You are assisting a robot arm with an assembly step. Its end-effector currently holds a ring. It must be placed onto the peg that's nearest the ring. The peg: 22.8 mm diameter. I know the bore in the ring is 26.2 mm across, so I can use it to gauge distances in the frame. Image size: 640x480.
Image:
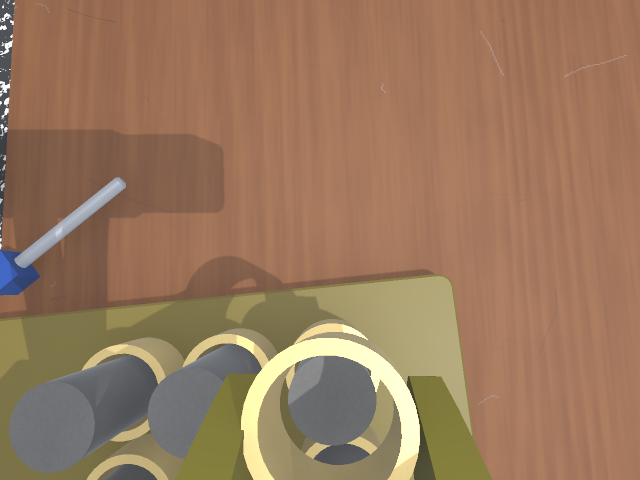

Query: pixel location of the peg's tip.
[332, 399]
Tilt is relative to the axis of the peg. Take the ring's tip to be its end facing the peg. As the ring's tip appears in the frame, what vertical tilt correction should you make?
Tip tilted up
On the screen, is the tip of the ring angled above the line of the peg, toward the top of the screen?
No
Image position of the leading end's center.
[336, 403]
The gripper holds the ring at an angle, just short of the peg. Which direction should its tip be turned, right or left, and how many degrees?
Left, 4 degrees
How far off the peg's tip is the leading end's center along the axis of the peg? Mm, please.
Hard to tell from nearly end-on: about 8 to 20 mm. A side view would help.
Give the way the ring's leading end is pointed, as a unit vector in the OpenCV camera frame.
[0.10, 0.16, 0.98]
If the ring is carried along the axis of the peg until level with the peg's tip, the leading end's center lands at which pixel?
[335, 391]
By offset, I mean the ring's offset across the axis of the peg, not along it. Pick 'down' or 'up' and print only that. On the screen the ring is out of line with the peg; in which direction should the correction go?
down
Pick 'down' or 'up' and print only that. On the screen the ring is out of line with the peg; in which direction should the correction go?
down
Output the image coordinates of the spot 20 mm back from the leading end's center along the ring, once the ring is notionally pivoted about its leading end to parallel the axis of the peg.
[336, 433]
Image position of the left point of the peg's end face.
[288, 398]
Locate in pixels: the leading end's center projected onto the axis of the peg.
[331, 413]
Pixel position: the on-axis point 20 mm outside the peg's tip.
[331, 424]
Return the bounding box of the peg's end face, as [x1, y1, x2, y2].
[288, 354, 376, 445]
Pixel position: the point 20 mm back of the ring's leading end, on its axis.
[328, 428]
